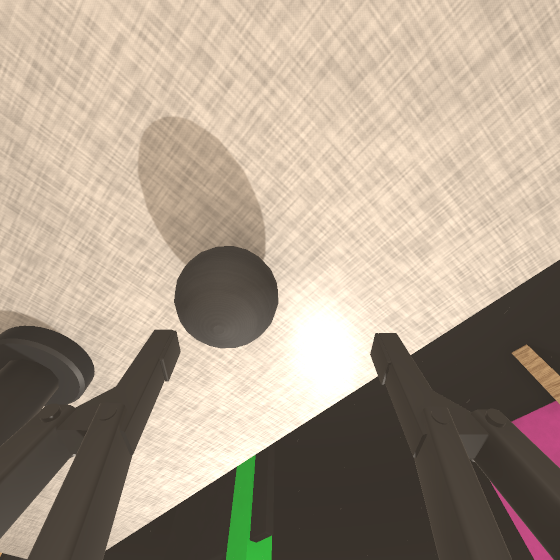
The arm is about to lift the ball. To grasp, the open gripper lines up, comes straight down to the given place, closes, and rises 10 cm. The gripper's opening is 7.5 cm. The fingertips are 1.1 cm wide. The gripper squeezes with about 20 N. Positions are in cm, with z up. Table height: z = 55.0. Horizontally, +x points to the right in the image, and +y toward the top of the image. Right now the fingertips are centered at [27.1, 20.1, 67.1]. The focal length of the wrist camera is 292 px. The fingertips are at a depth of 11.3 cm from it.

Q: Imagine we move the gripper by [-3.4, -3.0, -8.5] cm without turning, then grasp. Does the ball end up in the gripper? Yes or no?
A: Yes
